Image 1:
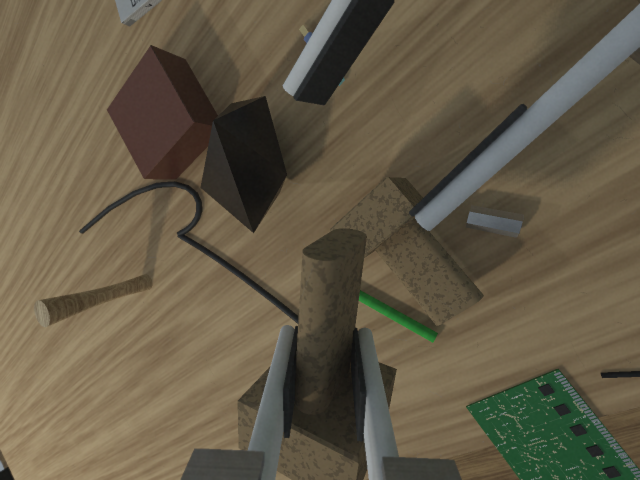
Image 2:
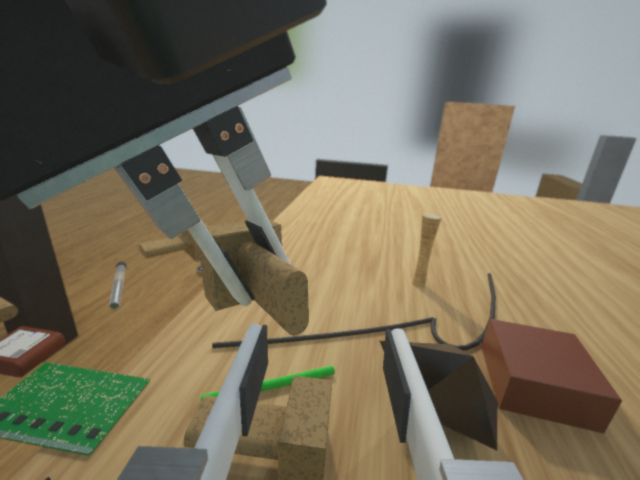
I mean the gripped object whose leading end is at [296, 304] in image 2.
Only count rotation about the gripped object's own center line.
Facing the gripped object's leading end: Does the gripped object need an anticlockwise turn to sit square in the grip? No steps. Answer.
Yes

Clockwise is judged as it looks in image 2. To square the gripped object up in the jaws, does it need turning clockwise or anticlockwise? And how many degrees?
25° anticlockwise

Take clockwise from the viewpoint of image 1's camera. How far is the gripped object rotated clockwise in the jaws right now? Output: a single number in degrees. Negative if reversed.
25

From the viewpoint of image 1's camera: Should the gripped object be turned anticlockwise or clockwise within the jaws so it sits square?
Anticlockwise
